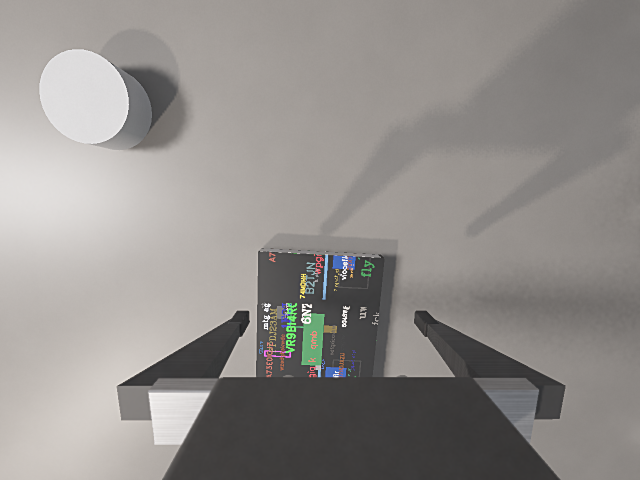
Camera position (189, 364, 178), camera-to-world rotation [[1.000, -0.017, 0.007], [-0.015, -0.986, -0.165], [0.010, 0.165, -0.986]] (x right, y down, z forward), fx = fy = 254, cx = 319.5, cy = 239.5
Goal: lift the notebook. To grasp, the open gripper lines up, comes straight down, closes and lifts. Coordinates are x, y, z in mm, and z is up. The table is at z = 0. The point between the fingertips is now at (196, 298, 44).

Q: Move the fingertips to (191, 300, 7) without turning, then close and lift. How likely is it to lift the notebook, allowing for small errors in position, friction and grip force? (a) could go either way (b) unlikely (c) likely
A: a

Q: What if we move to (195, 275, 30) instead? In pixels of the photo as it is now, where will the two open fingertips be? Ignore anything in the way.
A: (255, 340) and (402, 341)

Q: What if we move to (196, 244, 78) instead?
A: (237, 460) and (436, 460)

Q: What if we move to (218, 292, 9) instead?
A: (294, 301) and (425, 301)

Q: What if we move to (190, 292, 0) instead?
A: (257, 295) and (382, 296)

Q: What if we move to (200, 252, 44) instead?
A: (261, 389) and (417, 389)

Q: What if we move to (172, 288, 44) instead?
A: (208, 333) and (371, 334)
